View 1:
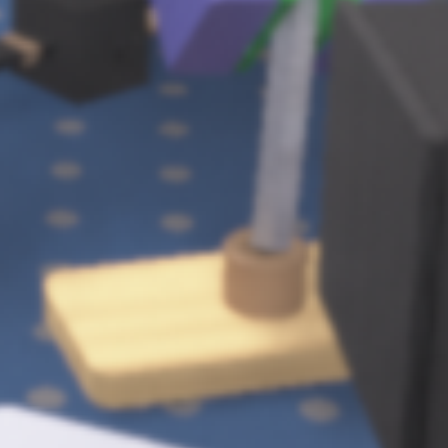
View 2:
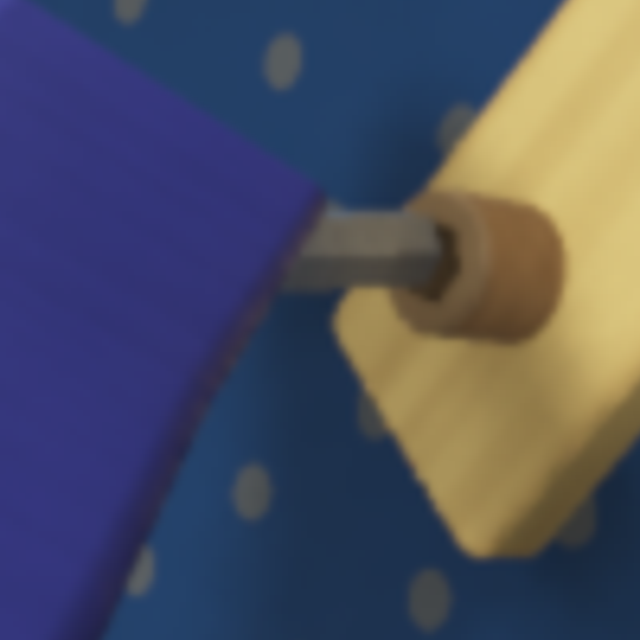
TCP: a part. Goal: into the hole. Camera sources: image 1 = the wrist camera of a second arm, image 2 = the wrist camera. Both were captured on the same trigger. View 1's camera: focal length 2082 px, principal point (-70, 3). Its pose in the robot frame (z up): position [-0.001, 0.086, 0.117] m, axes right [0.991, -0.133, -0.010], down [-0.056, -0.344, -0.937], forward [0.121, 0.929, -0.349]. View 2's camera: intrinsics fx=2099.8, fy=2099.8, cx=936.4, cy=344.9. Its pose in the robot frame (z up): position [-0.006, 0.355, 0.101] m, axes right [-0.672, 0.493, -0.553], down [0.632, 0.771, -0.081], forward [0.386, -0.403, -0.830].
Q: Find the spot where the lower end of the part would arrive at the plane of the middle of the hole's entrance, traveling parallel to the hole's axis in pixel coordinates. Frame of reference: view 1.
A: (271, 249)

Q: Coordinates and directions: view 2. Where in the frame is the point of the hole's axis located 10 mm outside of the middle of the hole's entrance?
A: (300, 241)

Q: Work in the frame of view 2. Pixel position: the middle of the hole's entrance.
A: (431, 260)

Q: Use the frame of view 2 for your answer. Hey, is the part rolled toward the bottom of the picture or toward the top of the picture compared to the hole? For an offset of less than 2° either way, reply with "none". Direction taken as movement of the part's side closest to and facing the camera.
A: Up

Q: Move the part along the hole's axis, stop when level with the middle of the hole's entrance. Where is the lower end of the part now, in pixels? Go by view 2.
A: (422, 249)

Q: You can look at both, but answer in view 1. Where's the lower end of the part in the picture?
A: (271, 245)

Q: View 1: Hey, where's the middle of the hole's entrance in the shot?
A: (266, 244)

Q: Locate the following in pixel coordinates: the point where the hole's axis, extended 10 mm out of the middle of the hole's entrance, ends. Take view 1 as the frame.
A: (270, 161)

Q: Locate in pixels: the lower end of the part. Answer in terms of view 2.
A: (417, 248)

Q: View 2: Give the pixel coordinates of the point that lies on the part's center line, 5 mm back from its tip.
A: (353, 249)

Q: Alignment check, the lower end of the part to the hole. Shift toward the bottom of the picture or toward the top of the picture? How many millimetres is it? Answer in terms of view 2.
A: Down, 0.6 mm

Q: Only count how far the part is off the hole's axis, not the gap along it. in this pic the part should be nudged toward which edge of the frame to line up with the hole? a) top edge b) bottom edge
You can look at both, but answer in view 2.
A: b

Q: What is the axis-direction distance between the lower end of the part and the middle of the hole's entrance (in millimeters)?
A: 0.4 mm

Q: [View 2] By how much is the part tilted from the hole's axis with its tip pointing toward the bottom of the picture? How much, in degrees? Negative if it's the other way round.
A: -8

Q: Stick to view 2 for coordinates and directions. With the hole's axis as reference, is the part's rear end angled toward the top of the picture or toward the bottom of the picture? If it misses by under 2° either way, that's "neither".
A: Down

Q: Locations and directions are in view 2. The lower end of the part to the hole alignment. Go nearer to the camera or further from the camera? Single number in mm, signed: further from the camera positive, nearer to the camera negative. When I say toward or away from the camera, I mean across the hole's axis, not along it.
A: -1.0

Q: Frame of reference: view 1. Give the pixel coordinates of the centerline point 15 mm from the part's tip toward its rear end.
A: (285, 114)
